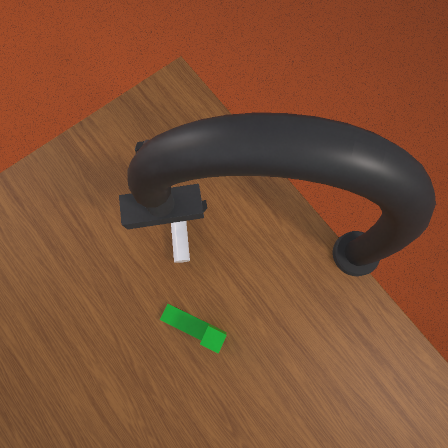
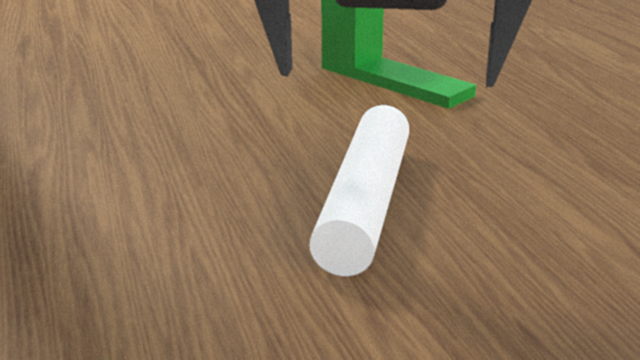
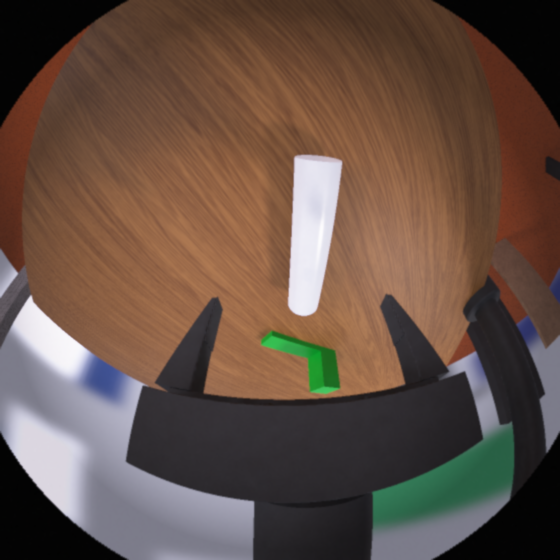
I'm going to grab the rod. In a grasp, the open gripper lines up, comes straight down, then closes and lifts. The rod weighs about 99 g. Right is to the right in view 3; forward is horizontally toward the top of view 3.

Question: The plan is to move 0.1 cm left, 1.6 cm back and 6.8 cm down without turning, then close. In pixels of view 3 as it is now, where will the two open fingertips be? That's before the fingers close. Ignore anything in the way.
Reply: [240, 257] and [350, 256]

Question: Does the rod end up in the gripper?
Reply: Yes.

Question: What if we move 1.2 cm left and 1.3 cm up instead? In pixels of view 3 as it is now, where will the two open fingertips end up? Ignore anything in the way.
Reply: [196, 319] and [371, 317]

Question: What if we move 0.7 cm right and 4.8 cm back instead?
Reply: [243, 342] and [368, 338]
